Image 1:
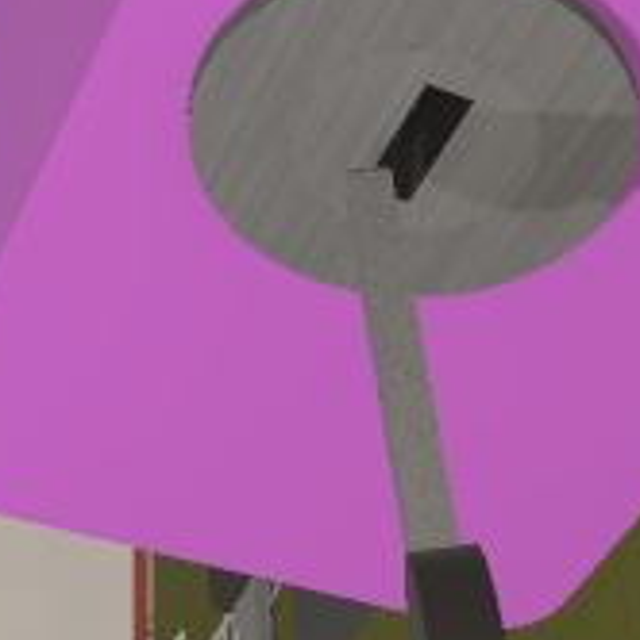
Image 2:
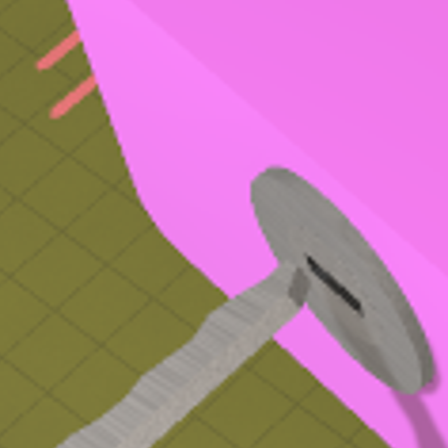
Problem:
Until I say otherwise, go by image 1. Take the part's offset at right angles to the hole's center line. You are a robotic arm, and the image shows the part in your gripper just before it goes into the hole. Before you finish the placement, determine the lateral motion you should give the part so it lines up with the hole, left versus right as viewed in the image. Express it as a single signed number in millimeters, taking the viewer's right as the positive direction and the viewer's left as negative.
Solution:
+3 mm
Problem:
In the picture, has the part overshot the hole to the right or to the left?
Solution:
It has overshot to the left.
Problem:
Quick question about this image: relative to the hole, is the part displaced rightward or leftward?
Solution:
It's displaced leftward.
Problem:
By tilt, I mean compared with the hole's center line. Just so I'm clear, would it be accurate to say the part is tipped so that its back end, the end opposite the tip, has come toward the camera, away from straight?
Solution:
No
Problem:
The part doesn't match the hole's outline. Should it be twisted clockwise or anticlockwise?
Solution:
clockwise
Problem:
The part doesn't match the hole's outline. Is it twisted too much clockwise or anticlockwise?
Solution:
anticlockwise
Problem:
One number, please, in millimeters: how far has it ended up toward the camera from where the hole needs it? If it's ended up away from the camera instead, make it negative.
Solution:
-1 mm
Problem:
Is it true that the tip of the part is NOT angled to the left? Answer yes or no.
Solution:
no
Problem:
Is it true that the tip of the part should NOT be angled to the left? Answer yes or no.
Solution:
yes
